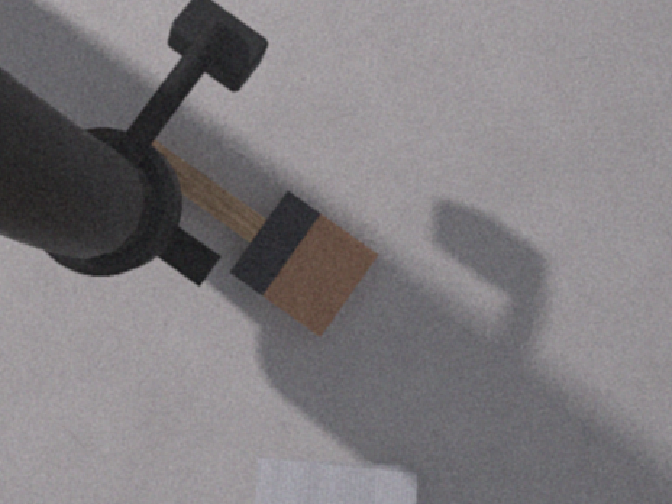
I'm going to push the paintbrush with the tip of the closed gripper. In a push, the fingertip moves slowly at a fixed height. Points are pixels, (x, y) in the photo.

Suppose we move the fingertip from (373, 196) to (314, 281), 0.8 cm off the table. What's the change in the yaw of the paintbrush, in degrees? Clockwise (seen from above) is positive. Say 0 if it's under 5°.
23
